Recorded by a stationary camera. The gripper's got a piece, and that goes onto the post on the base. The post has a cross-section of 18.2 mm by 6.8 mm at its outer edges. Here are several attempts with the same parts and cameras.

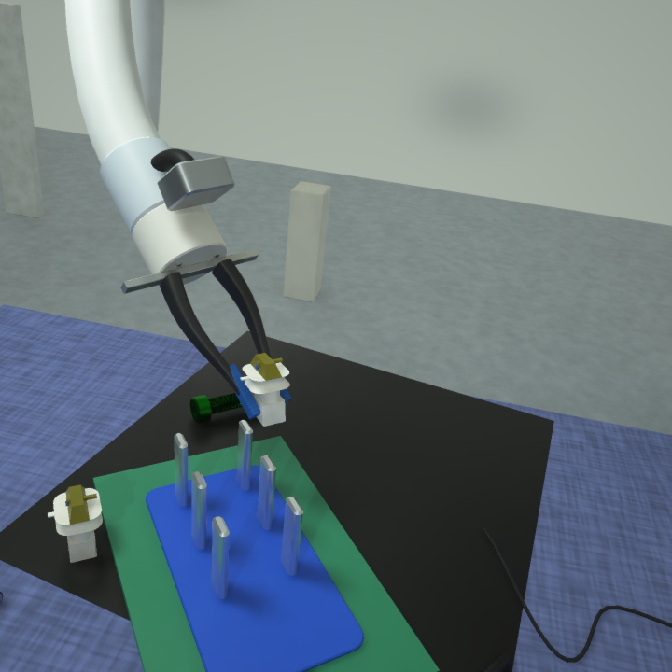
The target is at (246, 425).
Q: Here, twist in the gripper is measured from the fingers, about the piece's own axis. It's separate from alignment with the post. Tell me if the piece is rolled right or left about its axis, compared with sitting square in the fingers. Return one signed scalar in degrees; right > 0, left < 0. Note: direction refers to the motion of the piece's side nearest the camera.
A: -19

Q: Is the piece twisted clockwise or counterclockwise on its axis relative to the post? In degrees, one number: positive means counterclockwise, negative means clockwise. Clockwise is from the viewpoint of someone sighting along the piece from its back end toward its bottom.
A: -2

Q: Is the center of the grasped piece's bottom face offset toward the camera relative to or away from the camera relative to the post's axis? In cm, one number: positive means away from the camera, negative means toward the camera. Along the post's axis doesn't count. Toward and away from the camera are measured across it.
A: -0.43
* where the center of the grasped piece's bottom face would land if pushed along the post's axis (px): (267, 429)

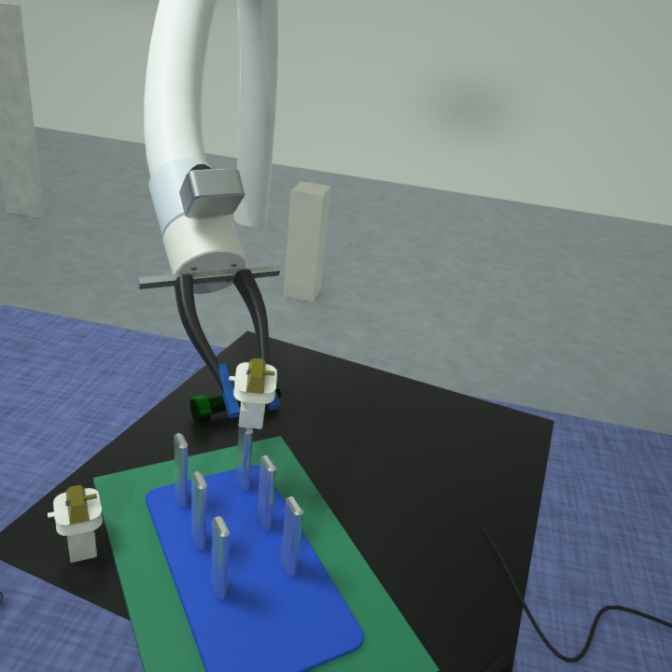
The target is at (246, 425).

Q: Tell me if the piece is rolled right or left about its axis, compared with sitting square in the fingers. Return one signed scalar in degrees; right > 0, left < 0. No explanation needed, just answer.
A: -24

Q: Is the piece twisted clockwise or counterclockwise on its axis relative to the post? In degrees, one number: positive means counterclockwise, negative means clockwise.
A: -24

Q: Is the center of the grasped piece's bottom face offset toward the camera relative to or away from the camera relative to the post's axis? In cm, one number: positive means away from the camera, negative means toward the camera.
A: 0.08
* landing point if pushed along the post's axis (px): (250, 424)

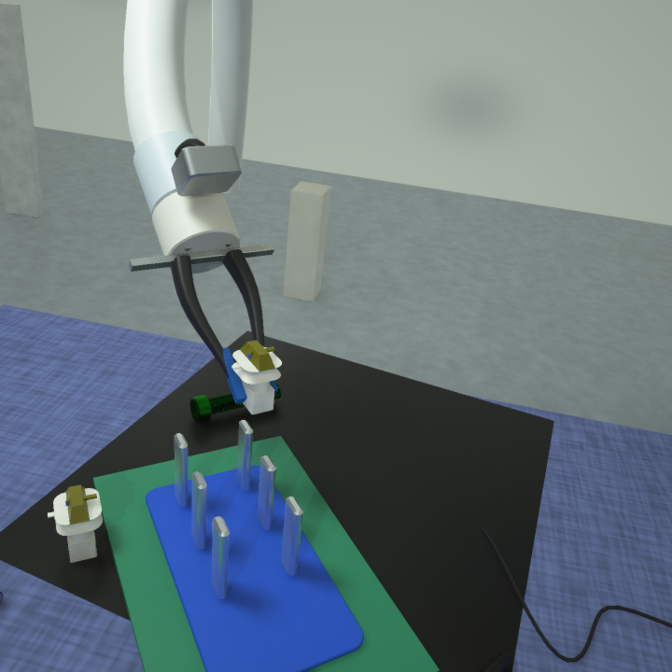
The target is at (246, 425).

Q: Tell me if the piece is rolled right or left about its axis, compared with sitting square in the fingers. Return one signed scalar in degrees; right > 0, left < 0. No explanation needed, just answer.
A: 0

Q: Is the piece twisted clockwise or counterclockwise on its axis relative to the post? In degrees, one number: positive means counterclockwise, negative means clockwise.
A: 4

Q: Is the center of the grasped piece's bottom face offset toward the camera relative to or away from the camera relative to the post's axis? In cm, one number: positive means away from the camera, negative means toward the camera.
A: -0.21
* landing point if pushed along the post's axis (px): (253, 427)

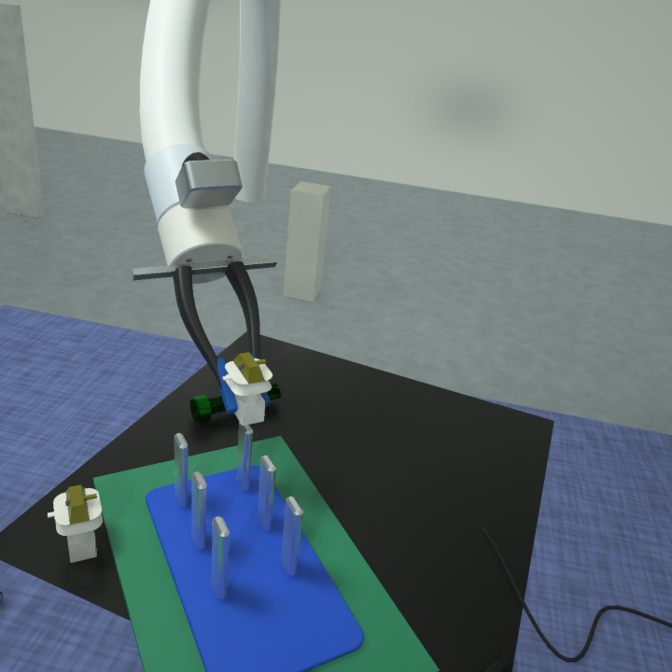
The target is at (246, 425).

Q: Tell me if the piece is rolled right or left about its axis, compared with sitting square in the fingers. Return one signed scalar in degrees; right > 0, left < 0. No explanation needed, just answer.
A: 0

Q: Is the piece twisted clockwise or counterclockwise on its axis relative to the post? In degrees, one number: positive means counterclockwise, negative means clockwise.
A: 0

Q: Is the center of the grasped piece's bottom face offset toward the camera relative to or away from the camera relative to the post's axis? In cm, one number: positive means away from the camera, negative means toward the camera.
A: 0.00
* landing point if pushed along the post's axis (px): (246, 425)

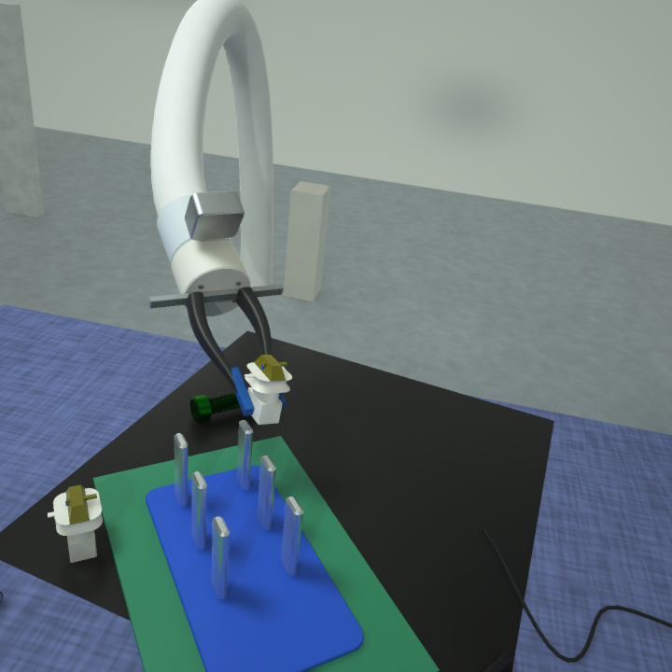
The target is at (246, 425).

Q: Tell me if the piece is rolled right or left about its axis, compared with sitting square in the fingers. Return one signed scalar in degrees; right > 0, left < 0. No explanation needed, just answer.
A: 0

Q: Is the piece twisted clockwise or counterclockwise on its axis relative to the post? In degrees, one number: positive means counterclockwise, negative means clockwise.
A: 0

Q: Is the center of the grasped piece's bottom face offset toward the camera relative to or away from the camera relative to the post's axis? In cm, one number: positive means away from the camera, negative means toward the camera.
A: 0.98
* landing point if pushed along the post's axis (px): (261, 418)

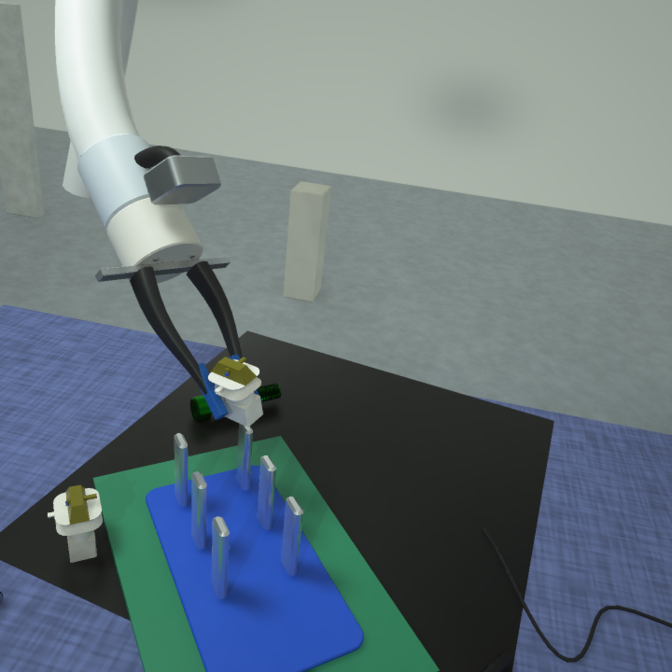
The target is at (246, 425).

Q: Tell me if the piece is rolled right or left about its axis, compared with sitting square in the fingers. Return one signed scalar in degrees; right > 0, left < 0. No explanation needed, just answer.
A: 4

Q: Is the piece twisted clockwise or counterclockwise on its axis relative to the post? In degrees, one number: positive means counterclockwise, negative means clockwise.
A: 28

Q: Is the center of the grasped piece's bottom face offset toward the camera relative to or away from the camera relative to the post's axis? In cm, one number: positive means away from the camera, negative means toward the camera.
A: -0.35
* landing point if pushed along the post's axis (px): (241, 427)

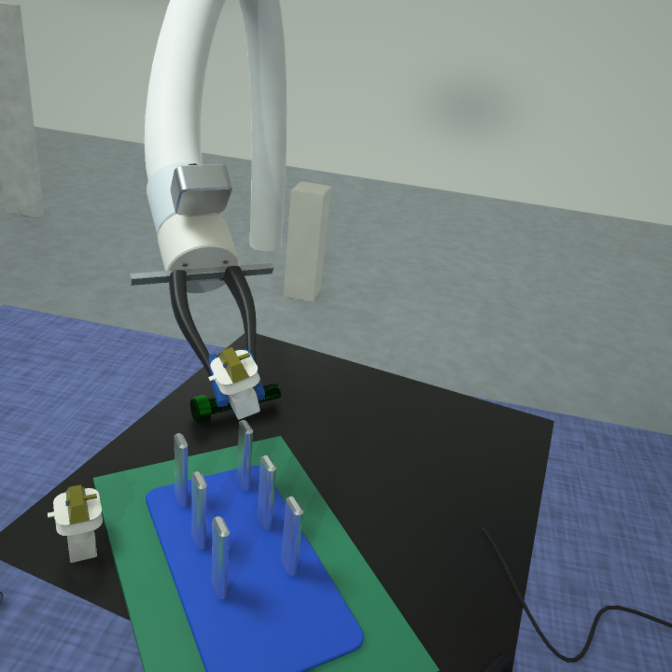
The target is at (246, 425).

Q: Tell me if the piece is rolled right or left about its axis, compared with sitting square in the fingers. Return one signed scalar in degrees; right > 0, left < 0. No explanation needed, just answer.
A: 2

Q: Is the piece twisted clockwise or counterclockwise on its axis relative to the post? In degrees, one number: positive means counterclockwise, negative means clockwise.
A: -2

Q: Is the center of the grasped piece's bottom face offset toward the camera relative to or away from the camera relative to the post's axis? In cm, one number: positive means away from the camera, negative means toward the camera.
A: 0.19
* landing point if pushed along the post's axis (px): (242, 423)

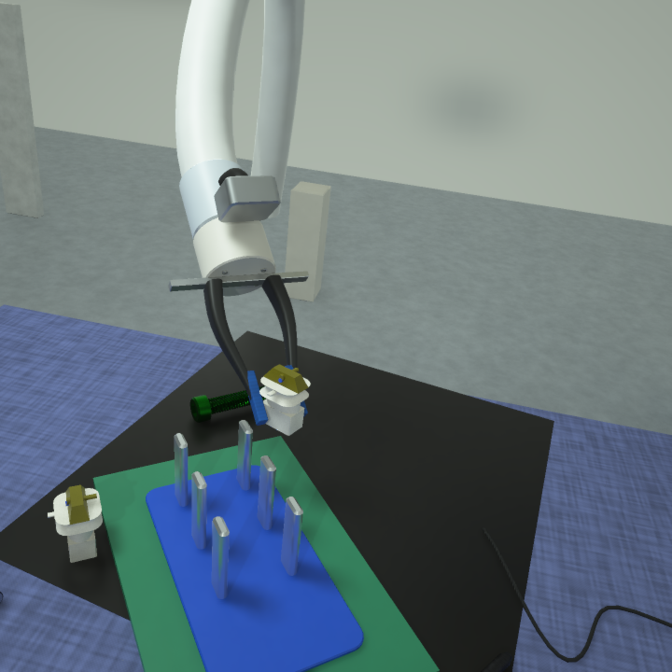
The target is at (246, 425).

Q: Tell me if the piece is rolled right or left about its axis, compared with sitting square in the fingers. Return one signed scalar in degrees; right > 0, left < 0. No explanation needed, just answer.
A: 28

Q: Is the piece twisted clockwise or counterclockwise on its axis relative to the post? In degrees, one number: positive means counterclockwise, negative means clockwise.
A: 28

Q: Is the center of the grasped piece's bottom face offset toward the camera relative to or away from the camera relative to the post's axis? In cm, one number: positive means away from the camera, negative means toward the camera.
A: 0.11
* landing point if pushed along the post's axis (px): (280, 426)
